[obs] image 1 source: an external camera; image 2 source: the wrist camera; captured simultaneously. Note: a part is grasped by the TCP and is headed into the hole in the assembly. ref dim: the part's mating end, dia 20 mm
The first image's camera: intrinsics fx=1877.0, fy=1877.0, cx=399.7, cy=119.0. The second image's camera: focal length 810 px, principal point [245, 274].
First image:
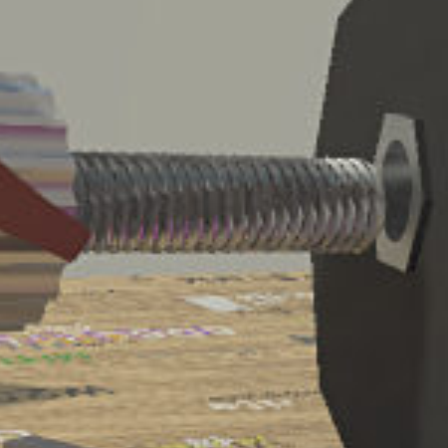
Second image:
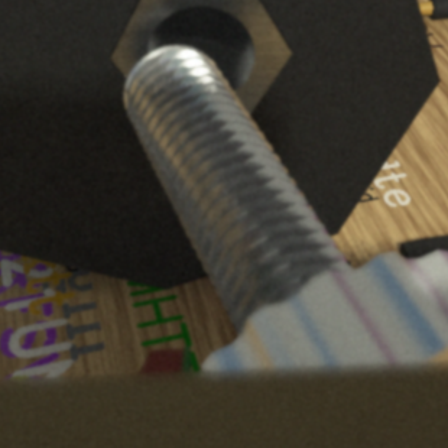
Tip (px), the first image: [360, 205]
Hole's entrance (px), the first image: [395, 190]
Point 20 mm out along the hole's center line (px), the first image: [302, 188]
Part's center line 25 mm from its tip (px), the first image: [260, 204]
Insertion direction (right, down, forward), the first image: [0.95, 0.03, 0.32]
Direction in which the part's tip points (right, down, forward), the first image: [0.80, 0.04, 0.60]
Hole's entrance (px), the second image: [201, 55]
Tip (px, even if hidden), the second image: [170, 88]
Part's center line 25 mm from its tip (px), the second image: [212, 160]
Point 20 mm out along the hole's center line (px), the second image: [202, 115]
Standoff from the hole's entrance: 5.4 mm
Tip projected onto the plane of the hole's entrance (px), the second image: [170, 73]
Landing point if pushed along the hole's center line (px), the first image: [384, 205]
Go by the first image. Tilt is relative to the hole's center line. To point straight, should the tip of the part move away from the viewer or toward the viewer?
toward
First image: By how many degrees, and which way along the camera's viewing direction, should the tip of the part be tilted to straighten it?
18° toward the camera
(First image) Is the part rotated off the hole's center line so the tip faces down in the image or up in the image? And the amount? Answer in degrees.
0°
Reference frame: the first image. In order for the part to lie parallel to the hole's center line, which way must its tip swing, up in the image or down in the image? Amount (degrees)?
0°
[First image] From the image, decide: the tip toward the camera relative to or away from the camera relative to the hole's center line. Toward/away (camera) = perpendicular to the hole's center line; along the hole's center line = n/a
Away
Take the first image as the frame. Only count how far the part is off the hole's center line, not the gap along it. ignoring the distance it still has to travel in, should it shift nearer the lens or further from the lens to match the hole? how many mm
nearer the lens, 6.8 mm
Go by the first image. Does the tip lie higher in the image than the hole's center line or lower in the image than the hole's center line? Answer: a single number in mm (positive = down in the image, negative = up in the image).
3.2
